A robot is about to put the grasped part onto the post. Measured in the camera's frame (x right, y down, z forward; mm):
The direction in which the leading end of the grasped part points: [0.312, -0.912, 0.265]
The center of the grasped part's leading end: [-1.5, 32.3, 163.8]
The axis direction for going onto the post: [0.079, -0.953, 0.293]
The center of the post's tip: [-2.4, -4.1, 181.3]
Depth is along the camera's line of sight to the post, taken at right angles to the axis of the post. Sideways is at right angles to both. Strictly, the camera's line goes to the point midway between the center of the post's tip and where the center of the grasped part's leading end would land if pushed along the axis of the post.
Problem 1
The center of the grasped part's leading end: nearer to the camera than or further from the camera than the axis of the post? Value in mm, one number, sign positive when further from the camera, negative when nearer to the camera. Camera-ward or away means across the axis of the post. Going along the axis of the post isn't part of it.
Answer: -6.2

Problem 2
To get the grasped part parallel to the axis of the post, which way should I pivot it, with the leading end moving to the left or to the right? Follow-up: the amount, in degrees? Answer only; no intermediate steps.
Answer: 14° left

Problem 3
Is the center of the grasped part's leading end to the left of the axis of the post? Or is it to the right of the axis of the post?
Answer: right

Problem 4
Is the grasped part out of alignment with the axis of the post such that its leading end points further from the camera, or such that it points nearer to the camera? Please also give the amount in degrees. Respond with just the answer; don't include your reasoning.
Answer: 1° nearer
